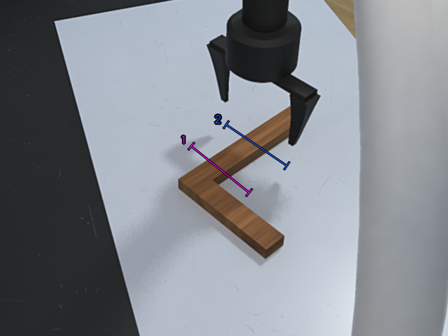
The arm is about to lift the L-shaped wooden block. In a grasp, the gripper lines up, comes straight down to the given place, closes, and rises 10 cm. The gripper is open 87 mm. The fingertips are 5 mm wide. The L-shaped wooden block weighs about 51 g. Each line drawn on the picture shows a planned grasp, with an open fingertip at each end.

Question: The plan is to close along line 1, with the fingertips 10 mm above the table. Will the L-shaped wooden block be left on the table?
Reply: No.
